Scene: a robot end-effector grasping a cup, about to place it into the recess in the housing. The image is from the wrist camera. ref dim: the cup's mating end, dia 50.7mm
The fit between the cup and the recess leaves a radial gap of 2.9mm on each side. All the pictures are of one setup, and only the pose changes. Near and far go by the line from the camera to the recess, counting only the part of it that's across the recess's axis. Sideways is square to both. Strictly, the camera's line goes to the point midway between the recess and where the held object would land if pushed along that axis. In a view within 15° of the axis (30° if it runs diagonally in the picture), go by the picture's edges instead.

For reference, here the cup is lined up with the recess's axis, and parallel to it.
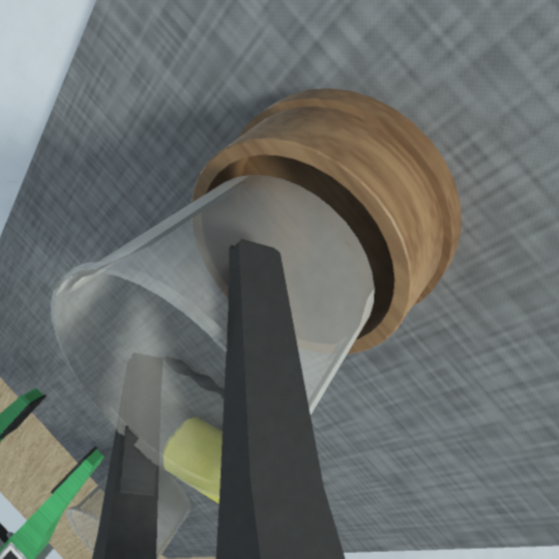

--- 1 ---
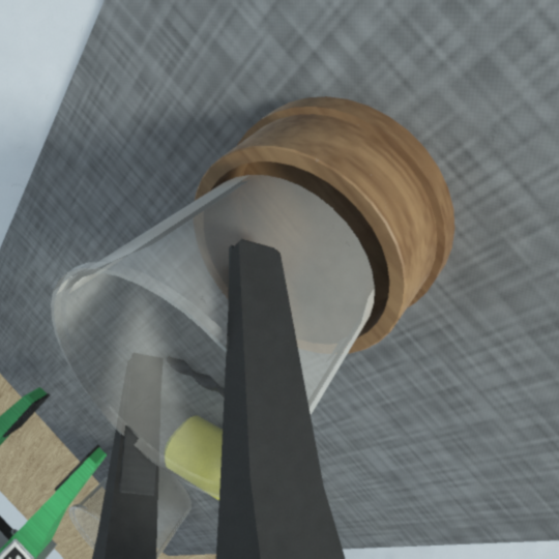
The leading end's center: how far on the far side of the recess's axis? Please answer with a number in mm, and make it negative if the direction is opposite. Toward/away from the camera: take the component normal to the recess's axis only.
-4
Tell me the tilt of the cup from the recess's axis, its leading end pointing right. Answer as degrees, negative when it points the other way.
0
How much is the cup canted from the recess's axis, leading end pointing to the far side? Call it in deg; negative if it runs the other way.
0
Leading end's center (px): (279, 266)
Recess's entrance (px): (288, 259)
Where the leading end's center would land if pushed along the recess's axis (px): (295, 250)
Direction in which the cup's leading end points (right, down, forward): [0.59, -0.54, 0.60]
